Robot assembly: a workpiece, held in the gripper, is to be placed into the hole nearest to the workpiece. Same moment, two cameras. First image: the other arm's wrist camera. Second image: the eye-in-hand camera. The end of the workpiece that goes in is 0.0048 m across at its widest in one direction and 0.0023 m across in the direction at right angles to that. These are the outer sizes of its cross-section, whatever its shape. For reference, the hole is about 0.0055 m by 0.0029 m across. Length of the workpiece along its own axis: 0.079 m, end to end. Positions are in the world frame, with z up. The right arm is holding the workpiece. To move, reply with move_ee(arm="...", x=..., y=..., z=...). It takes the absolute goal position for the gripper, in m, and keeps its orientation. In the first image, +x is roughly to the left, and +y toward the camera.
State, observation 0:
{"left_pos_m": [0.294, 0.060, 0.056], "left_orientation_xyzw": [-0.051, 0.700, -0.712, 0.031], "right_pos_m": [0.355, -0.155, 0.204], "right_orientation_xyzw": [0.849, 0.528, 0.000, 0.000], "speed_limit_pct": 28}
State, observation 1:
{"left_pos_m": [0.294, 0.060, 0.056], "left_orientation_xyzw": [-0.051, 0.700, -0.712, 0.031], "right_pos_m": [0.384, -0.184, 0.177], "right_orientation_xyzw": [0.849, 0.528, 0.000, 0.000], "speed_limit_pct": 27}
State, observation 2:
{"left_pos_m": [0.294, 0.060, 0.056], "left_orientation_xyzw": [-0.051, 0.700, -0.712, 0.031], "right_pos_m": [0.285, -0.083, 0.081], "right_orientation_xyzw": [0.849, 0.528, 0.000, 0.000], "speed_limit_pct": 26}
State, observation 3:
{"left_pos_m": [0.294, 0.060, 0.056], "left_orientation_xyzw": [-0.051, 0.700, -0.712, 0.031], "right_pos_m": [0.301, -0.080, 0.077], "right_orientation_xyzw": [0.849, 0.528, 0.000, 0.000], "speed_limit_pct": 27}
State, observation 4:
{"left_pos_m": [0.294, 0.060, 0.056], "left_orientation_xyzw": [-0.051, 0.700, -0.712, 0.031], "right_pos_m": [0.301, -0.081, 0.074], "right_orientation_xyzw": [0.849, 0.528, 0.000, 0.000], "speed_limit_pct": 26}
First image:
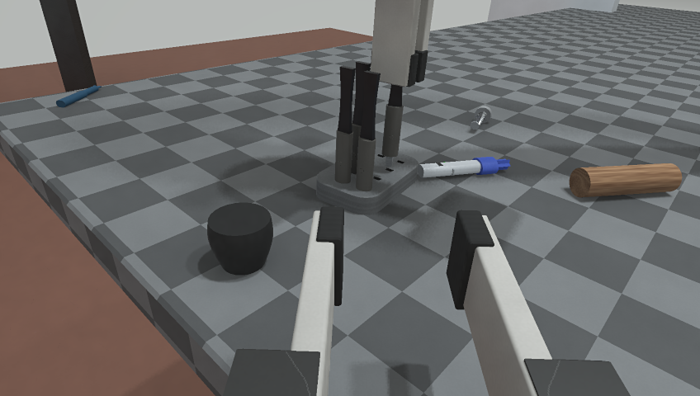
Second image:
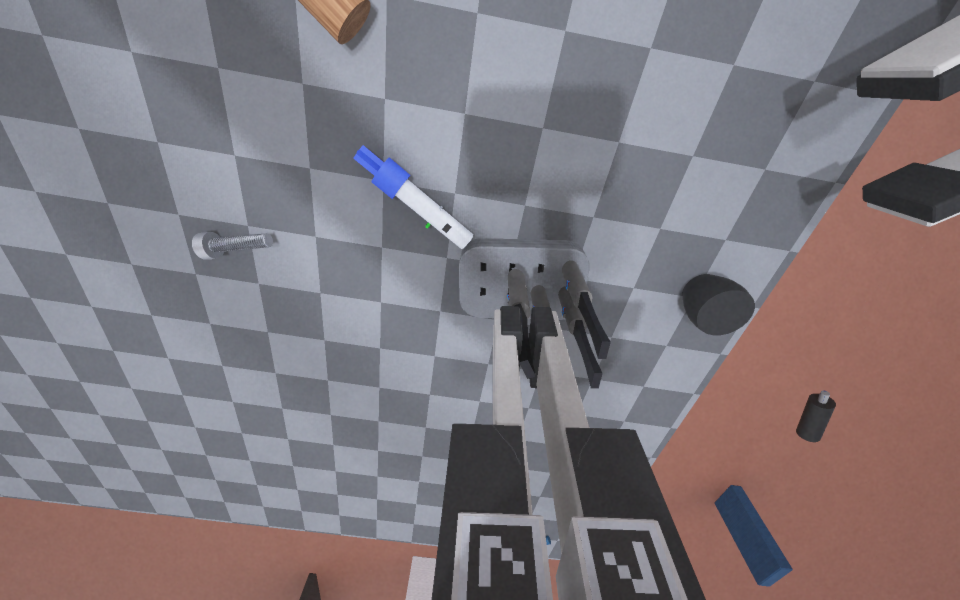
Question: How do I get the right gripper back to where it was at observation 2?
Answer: move_ee(arm="right", x=0.285, y=-0.083, z=0.081)
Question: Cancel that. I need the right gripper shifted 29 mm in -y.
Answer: move_ee(arm="right", x=0.301, y=-0.110, z=0.074)
